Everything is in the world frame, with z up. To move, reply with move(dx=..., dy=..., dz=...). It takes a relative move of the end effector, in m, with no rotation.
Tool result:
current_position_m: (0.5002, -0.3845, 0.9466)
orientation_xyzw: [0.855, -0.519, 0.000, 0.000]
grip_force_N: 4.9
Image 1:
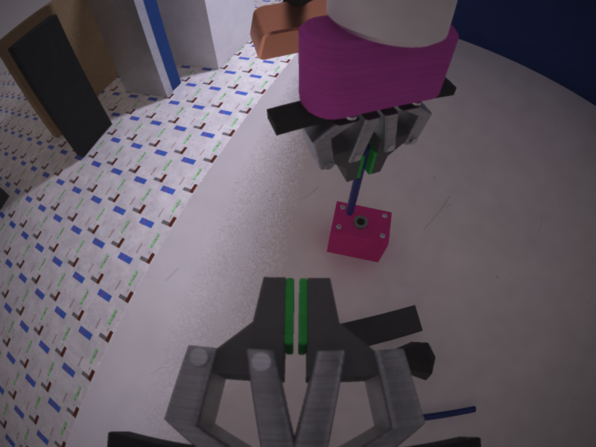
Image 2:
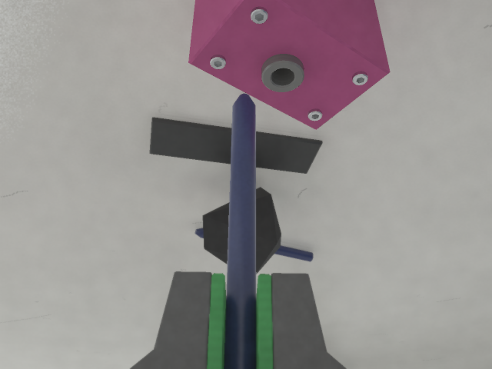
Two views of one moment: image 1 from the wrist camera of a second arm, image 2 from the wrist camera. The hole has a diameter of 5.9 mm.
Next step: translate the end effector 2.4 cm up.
move(dx=0.0000, dy=0.0000, dz=0.0240)
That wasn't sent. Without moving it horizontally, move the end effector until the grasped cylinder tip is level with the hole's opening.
move(dx=0.0000, dy=0.0000, dz=-0.0105)
